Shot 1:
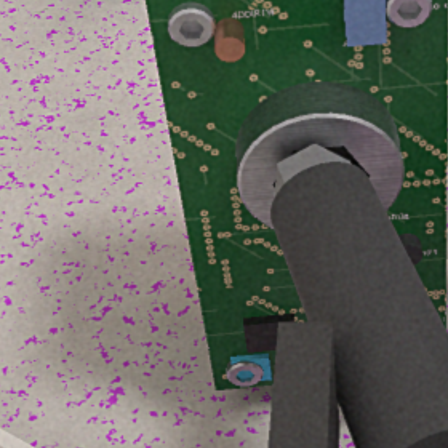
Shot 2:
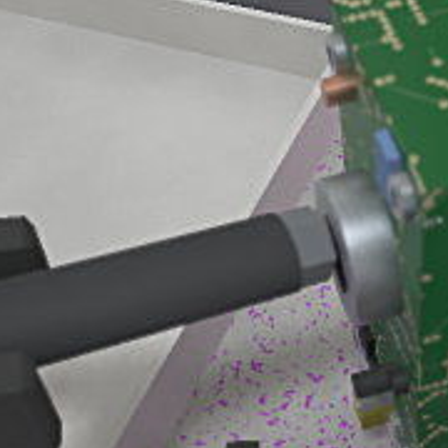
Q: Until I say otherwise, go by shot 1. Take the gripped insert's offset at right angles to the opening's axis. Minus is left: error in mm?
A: -1.4 mm
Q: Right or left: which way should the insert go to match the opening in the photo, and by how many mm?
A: Right, 1.4 mm
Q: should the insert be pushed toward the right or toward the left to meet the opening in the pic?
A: toward the right
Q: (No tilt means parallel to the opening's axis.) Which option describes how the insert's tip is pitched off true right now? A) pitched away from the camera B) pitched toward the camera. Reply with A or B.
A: A
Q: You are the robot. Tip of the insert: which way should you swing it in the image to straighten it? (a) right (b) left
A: a
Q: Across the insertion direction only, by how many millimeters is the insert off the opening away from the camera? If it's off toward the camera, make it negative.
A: -2.0 mm
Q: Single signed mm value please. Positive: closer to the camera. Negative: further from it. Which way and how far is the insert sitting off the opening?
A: 2.0
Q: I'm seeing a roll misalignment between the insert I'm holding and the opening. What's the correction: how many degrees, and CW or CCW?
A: 20° CW
